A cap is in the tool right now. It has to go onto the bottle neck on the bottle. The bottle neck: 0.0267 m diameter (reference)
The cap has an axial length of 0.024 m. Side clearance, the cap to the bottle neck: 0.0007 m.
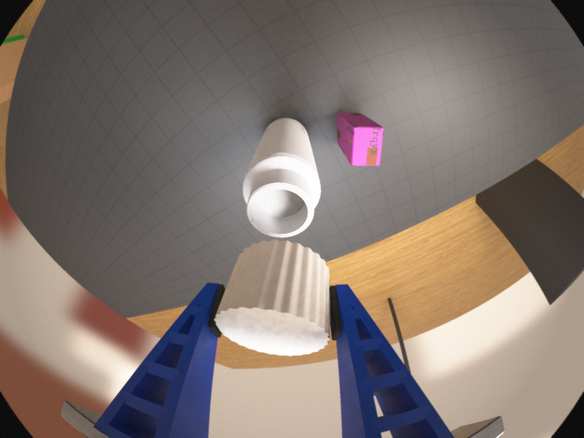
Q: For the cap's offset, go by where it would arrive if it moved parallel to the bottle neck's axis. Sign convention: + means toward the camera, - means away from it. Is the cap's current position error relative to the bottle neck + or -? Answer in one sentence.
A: The error is -.
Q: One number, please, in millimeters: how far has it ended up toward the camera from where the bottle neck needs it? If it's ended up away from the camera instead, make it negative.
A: -12.0 mm
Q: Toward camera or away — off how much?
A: 12.0 mm away from the camera.
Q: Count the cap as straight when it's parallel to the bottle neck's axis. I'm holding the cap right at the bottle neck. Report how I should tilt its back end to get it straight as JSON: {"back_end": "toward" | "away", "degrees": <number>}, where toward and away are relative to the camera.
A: {"back_end": "away", "degrees": 3}
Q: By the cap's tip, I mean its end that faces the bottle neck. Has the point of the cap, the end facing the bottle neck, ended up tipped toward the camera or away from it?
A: Away from it
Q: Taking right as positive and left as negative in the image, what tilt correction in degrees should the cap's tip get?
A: -7°
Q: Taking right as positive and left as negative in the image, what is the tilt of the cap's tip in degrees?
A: 7°
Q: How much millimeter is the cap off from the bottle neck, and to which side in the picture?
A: 2.1 mm to the right
